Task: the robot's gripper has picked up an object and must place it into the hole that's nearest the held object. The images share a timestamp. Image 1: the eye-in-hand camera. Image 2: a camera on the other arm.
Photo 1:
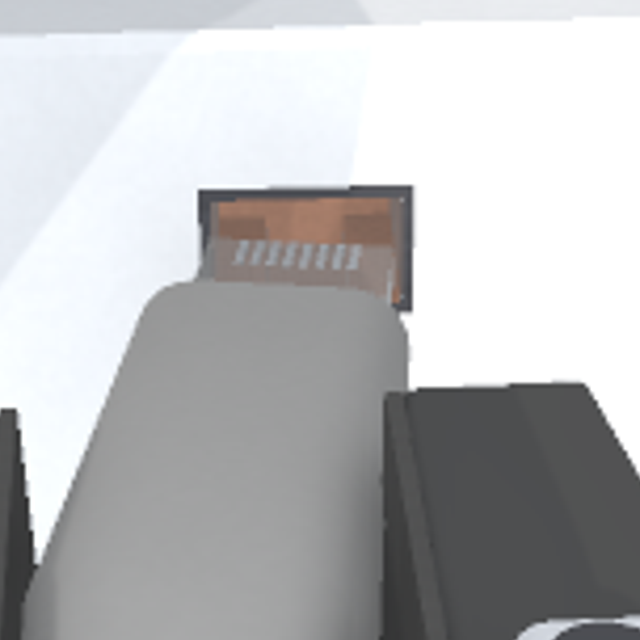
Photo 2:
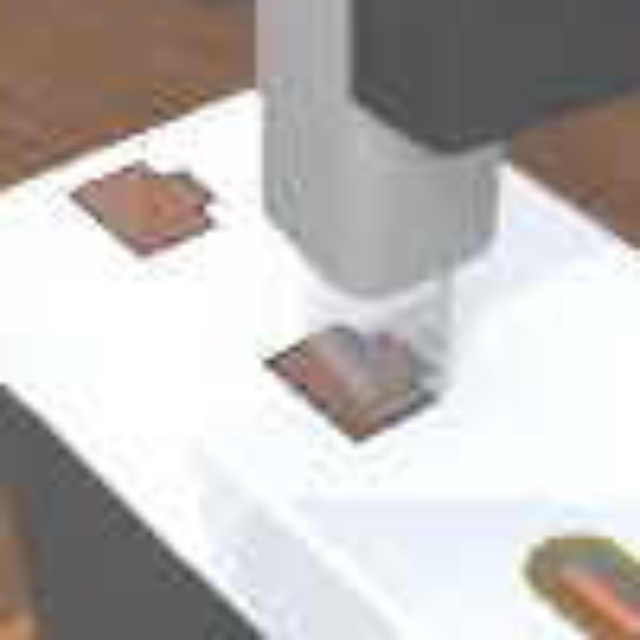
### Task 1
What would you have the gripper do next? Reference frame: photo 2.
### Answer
Tilt the object's tail end 3.4 degrees left and 5.8 degrees farther from the camera, pivoting on its leading end. Shift the object 2.0 mm left and 0.9 mm closer to the camera. Then guide it straight in.

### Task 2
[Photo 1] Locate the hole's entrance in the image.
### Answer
(306, 253)

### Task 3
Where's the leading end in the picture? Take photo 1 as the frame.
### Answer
(301, 291)

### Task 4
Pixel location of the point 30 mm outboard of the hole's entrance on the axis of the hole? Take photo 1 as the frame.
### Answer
(314, 488)

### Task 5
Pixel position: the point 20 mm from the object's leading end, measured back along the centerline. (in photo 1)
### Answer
(262, 437)

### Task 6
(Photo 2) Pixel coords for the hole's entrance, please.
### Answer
(349, 380)

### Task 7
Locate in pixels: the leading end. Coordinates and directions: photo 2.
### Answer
(372, 364)

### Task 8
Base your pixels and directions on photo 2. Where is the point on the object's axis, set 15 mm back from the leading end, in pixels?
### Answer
(377, 224)

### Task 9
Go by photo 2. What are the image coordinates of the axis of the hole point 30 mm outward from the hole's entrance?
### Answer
(328, 56)

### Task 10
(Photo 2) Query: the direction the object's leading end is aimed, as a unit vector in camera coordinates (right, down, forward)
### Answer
[-0.07, 0.64, 0.76]

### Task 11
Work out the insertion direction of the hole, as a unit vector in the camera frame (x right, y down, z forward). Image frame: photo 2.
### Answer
[0.00, 0.72, 0.70]

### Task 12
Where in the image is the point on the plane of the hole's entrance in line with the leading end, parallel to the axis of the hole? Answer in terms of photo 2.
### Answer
(373, 372)

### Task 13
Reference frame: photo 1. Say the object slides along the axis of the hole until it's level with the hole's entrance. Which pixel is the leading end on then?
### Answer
(301, 285)

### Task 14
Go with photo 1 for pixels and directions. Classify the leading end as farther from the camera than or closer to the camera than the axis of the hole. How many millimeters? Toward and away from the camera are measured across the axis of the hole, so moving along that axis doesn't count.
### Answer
2.1 mm farther
